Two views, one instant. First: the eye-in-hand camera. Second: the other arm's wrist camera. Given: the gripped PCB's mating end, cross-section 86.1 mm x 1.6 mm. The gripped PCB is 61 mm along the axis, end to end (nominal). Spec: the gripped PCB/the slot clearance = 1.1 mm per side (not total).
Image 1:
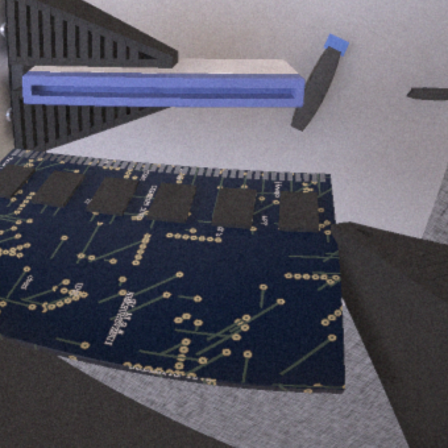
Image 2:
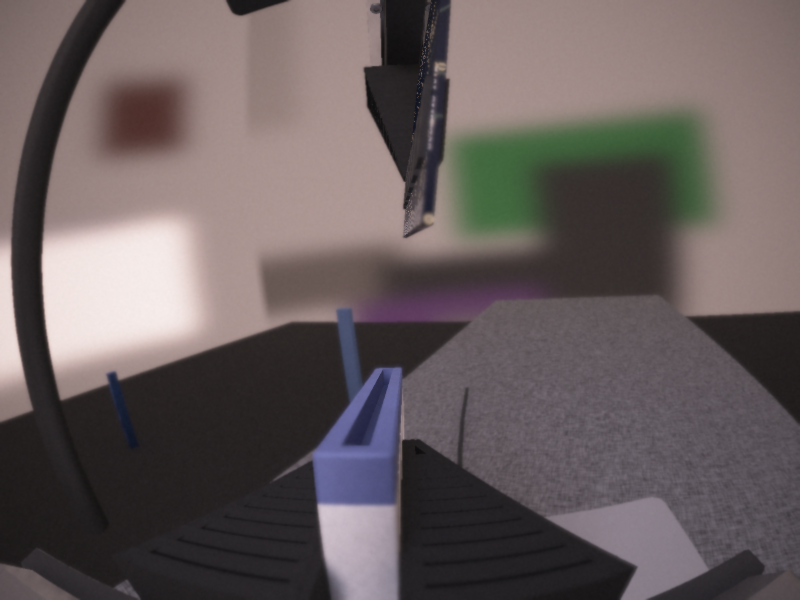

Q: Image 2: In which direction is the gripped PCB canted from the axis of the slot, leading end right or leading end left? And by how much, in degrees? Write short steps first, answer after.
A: Leading end at [410, 234]
50 mm back along its center line: [427, 54]
If it were straight, that would be at [402, 74]
The difference has a component of 22.6 px right
At about 3.57 px/mm, that's 22.6 / 3.57 = 6.3 mm
Its back end leans asin(6.3 / 50) = 7° that way, so its leading end points left
Answer: left, 7 degrees
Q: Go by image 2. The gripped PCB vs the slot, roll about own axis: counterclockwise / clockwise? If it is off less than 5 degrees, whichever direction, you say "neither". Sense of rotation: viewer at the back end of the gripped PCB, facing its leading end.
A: neither
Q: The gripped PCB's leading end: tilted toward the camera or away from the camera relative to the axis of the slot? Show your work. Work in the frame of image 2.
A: Leading end at [410, 234]
50 mm back along its center line: [427, 54]
If it were straight, that would be at [402, 74]
The difference has a component of 24.3 px toward the camera
At about 2.2 px/mm, that's 24.3 / 2.2 = 11.0 mm
Its back end leans asin(11.0 / 50) = 13° that way, so its leading end points away from the camera
Answer: away
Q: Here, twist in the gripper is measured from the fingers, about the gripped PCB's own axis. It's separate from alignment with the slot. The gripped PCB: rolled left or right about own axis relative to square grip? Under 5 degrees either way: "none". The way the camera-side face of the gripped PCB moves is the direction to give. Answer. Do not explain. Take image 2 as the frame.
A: none
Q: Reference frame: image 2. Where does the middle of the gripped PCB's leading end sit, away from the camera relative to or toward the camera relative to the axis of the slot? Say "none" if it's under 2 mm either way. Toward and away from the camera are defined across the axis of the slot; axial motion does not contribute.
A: none
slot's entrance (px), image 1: [163, 92]
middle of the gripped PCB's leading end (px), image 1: [160, 166]
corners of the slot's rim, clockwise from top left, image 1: [31, 85], [295, 87], [295, 98], [31, 95]
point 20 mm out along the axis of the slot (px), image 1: [162, 112]
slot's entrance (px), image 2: [379, 388]
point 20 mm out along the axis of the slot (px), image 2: [376, 306]
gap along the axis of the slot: 37.4 mm
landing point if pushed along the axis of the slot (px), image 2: [416, 387]
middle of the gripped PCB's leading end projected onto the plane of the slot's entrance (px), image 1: [162, 118]
